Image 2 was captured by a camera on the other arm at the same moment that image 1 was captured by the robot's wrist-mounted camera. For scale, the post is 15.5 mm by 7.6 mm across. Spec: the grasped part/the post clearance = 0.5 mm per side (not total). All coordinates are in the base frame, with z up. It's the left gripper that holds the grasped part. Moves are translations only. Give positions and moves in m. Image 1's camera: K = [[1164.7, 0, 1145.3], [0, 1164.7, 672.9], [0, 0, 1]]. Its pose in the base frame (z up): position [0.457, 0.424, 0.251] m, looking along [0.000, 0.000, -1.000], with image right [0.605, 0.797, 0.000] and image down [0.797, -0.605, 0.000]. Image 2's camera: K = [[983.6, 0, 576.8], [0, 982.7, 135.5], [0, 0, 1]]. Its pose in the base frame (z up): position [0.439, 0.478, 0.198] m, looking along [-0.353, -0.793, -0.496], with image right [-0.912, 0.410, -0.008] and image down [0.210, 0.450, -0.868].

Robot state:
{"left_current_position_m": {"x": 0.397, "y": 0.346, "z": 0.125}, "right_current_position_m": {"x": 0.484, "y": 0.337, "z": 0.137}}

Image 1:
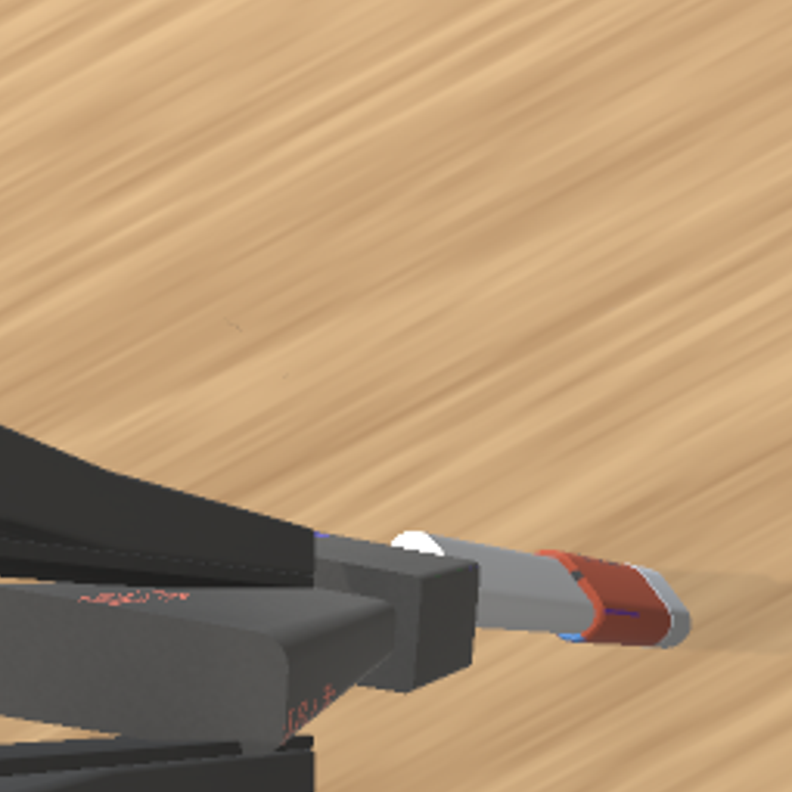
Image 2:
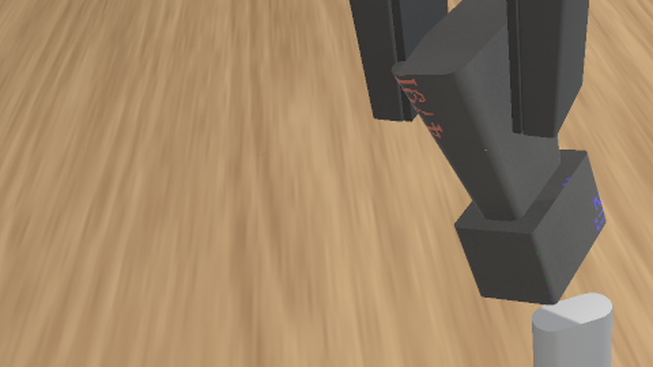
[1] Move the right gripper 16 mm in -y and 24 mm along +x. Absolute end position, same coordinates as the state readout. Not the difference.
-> {"x": 0.508, "y": 0.321, "z": 0.137}
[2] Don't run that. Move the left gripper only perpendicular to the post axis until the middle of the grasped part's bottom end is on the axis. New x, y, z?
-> {"x": 0.392, "y": 0.346, "z": 0.125}
